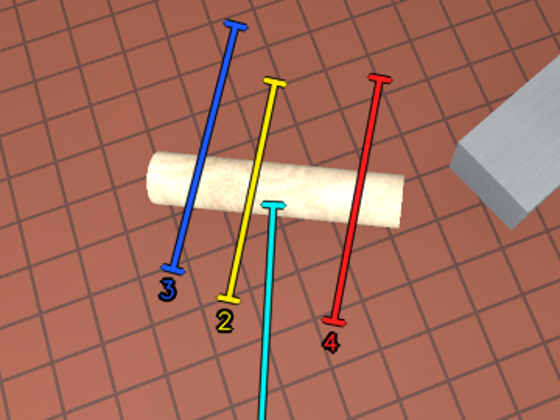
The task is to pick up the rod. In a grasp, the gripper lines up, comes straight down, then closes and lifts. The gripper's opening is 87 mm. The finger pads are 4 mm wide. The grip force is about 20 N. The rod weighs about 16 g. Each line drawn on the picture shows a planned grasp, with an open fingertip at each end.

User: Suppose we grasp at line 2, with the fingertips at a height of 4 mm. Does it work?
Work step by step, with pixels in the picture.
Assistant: Open fingertips: (228, 299) and (275, 82)
Way in: clear.
The fingers overlap it by 15 mm from their tips.
Width at the pads: 19 mm
Once gripped, the pads press on it head-on.
Weight: about 16 g
Center of mass: (278, 189), 11 mm horizontally from the middle of where it's gripped
The pads can hold that.
Answer: Yes
